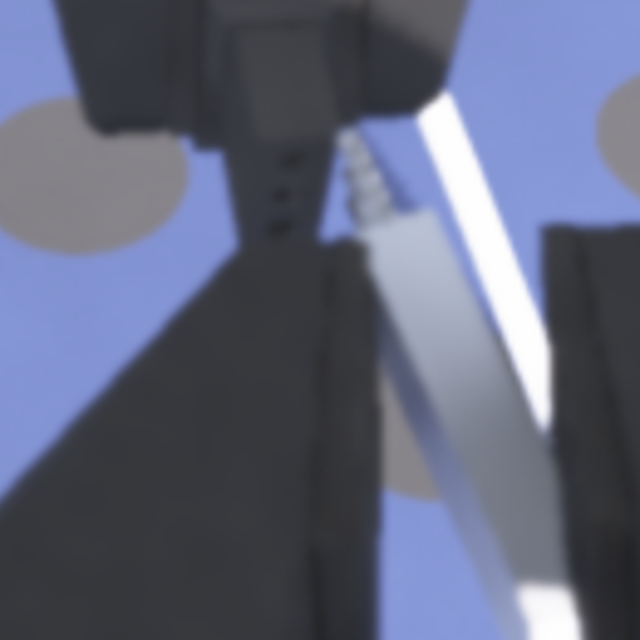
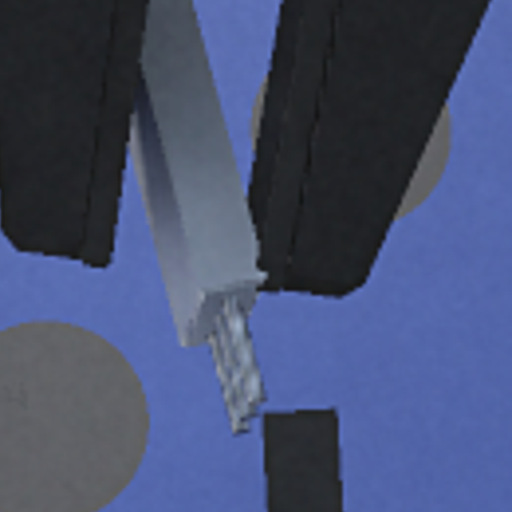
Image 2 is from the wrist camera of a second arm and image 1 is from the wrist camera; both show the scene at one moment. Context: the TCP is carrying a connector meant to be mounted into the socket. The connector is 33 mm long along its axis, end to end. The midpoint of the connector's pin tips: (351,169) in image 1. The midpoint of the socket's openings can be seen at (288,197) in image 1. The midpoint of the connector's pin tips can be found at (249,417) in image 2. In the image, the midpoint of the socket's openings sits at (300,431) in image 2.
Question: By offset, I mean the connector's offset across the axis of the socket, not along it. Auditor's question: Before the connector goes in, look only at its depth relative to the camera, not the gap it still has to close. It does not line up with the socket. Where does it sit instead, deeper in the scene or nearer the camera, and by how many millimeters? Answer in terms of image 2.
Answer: Nearer the camera, 3.0 mm

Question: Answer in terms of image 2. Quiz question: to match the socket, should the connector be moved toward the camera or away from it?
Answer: Away from it

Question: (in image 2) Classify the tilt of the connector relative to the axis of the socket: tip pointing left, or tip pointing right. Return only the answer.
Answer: Right

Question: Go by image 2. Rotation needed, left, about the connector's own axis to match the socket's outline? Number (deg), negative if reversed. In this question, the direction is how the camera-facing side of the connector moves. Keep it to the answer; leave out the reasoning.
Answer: 11

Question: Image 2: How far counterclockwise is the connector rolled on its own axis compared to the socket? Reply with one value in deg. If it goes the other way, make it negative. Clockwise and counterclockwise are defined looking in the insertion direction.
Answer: 11

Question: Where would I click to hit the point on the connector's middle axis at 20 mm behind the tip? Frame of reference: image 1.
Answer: (482,454)

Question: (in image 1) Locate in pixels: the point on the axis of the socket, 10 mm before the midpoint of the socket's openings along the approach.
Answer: (315,339)

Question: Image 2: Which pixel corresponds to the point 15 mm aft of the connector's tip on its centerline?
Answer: (194,210)

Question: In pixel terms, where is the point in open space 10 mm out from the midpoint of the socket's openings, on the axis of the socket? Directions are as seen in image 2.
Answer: (292,290)

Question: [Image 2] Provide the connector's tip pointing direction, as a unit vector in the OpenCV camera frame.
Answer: [0.25, 0.96, -0.15]

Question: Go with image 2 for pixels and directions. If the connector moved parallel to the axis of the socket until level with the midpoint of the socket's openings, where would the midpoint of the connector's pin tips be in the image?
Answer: (249,423)

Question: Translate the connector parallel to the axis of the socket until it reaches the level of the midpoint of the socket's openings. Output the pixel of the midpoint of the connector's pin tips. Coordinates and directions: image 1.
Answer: (350,163)
